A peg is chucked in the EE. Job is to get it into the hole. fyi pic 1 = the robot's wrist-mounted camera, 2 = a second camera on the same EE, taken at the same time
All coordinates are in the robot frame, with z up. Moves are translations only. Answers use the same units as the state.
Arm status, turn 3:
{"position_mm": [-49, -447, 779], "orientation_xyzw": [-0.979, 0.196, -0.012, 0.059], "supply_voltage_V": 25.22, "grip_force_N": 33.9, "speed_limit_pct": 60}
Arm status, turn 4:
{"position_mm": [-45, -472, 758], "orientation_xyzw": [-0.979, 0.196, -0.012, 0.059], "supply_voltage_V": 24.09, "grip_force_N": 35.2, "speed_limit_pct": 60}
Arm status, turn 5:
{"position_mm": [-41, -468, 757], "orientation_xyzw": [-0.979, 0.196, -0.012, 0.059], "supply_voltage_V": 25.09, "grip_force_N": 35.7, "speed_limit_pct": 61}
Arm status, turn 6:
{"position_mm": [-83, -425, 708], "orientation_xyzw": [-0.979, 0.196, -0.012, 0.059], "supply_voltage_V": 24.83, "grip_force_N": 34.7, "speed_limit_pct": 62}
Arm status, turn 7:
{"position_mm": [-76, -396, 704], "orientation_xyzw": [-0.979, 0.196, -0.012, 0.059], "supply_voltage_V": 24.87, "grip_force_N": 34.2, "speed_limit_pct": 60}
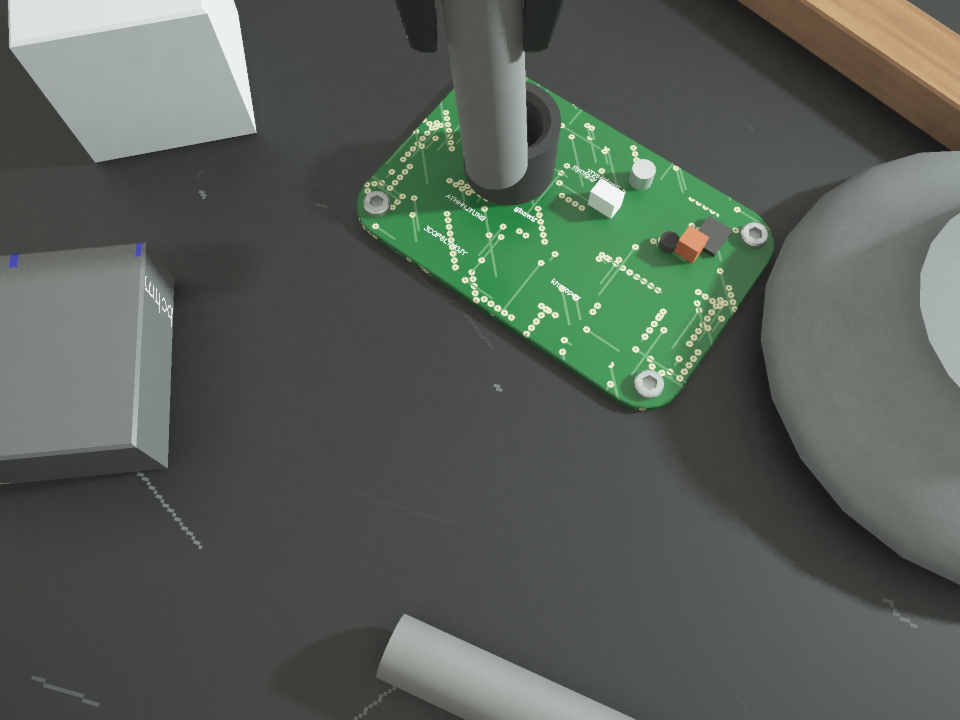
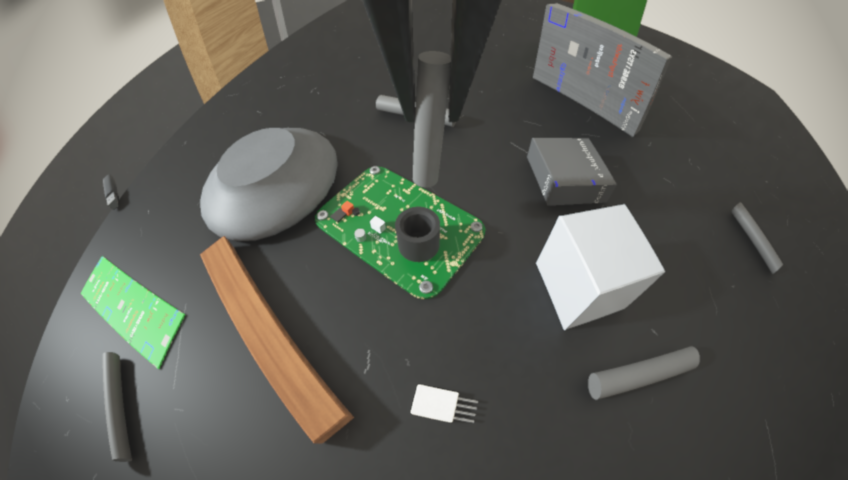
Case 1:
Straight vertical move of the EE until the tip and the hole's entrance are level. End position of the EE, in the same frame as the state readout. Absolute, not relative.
[-76, -396, 694]

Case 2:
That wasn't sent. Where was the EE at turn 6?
[-83, -425, 708]

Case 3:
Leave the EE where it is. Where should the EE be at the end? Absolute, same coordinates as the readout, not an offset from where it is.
[-76, -396, 704]
